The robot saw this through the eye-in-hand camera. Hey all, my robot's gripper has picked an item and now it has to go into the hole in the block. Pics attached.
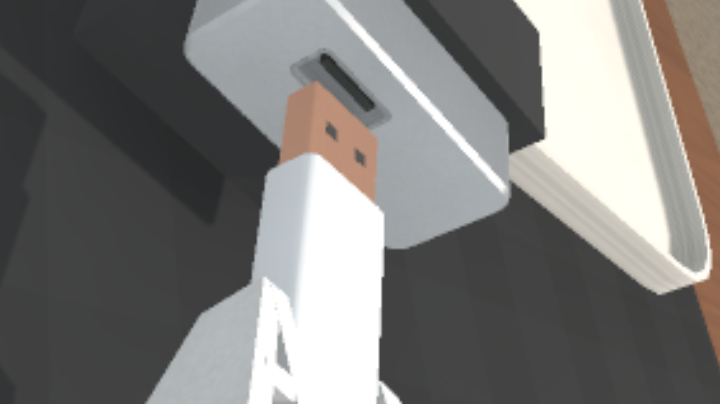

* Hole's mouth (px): (341, 93)
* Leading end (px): (333, 116)
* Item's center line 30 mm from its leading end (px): (313, 331)
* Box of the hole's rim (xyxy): [293, 51, 387, 132]
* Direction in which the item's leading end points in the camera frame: [0.09, -0.71, 0.70]
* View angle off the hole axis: 42 degrees
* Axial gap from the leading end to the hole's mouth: 5 mm
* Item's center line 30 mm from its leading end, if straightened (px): (304, 322)
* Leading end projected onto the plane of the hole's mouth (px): (338, 86)

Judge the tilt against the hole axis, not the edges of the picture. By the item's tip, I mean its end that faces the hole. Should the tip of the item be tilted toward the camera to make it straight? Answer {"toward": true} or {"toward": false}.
{"toward": false}

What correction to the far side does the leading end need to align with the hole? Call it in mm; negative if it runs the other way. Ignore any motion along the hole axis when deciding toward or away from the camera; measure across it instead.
1

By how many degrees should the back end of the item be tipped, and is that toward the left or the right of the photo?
2°, toward the left.

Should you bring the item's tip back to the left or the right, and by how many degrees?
The right, 2°

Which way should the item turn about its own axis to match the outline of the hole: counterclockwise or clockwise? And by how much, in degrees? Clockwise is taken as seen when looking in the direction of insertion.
0 degrees
